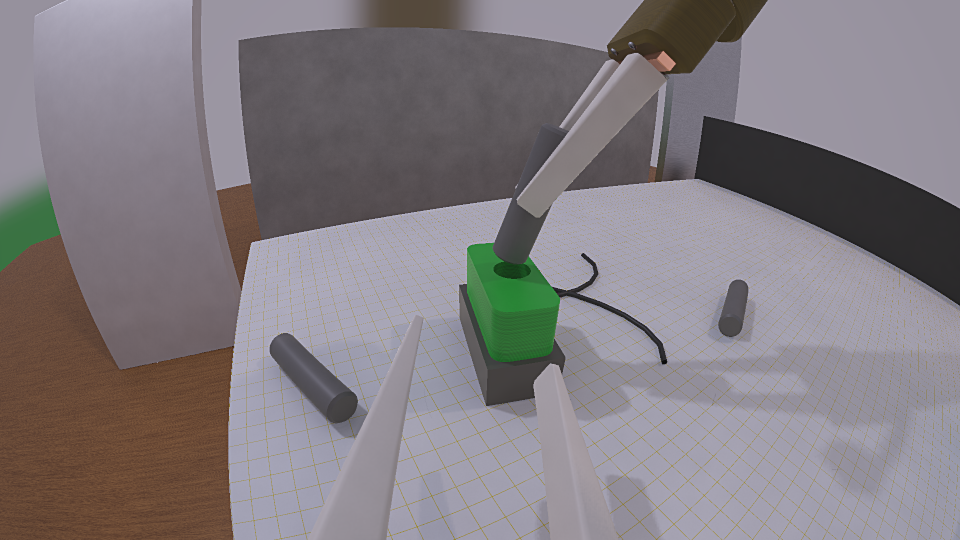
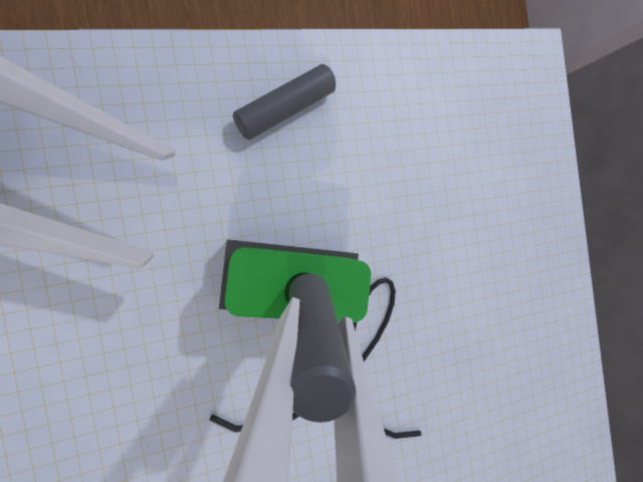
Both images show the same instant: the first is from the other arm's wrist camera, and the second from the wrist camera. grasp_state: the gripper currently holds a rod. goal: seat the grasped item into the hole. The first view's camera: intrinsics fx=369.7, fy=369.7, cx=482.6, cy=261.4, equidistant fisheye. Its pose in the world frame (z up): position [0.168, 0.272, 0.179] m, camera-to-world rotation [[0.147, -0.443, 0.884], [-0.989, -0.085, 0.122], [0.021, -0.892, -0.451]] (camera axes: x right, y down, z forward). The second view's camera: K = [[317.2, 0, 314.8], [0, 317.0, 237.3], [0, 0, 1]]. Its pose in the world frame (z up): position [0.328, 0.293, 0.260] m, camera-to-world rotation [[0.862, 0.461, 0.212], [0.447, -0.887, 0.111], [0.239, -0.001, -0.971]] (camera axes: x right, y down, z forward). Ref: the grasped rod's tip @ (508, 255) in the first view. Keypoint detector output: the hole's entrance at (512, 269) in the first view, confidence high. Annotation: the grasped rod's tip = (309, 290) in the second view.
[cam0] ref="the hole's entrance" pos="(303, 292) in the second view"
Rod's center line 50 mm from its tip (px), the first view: (539, 184)
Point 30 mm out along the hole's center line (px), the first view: (514, 226)
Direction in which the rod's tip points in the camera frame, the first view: [-0.33, 0.81, 0.48]
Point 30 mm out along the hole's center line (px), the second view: (315, 301)
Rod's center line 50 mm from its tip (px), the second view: (315, 339)
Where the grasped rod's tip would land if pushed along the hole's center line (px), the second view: (305, 287)
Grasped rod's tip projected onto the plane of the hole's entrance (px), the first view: (507, 269)
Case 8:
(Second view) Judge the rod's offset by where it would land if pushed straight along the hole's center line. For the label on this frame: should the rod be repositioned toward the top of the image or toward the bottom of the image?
Bottom
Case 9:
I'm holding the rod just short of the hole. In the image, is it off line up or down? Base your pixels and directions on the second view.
up
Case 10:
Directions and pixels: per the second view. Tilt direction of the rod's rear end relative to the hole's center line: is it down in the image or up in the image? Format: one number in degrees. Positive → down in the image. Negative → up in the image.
15.6
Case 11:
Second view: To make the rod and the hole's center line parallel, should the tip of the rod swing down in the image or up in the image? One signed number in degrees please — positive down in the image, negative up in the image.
15.6
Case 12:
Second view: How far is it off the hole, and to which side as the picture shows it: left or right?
1.2 mm to the right
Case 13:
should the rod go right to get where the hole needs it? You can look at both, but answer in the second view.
no
